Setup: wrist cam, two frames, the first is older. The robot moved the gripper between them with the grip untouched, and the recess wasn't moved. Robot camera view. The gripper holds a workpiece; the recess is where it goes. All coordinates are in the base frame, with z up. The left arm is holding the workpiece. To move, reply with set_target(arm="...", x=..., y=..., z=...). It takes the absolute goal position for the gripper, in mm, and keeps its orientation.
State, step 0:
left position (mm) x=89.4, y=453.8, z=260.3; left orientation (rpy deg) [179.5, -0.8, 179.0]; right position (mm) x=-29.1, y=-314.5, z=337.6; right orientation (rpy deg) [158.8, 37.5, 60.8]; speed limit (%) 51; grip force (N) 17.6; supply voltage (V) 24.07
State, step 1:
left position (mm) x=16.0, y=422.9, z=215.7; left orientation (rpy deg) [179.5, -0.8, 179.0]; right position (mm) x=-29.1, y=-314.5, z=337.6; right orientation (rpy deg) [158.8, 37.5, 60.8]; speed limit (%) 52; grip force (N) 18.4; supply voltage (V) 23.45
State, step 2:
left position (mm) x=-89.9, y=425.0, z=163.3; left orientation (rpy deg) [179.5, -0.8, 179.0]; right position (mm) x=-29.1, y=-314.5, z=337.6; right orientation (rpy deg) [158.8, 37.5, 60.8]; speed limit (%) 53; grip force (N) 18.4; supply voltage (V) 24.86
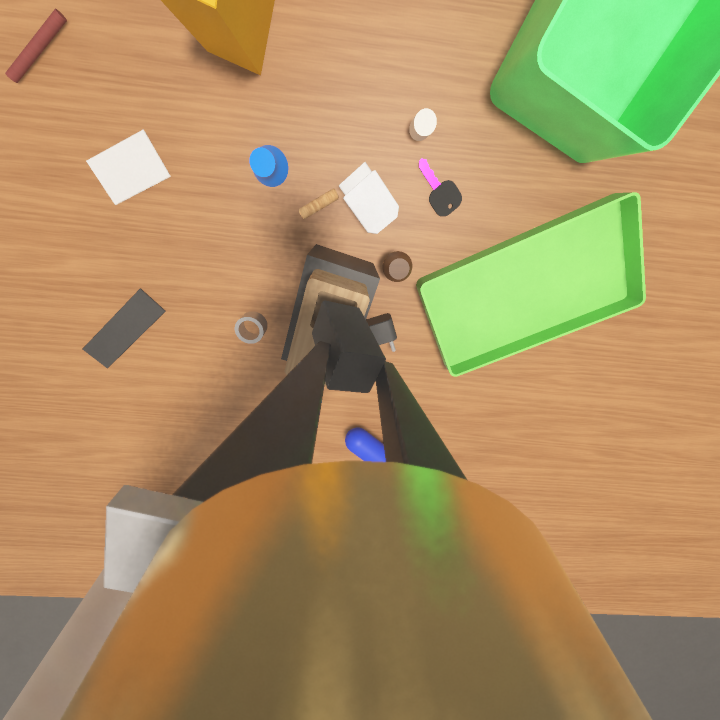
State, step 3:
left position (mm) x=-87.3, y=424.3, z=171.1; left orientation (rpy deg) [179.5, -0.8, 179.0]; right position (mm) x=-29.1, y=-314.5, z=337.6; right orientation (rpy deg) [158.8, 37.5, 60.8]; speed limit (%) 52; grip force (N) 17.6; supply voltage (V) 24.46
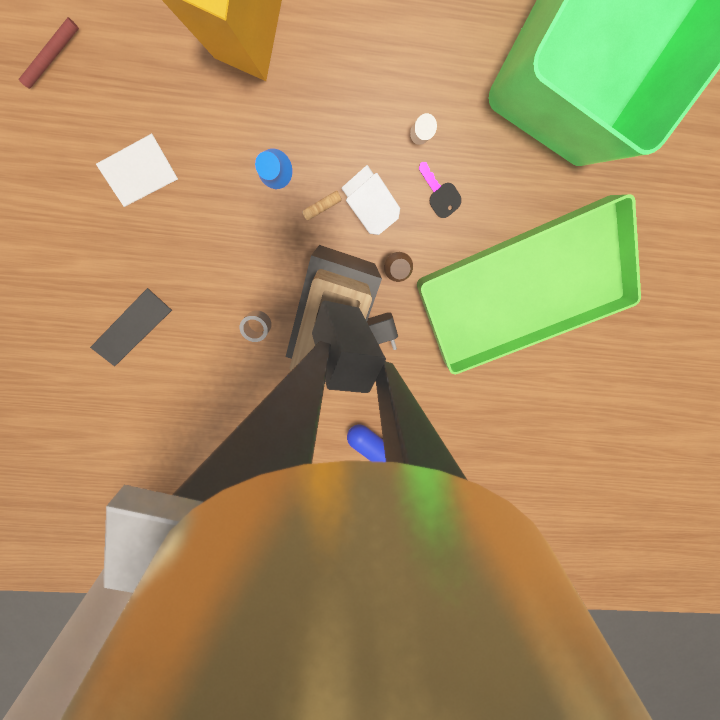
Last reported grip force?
17.6 N

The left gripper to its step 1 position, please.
set_target(arm="left", x=16.0, y=422.9, z=215.7)
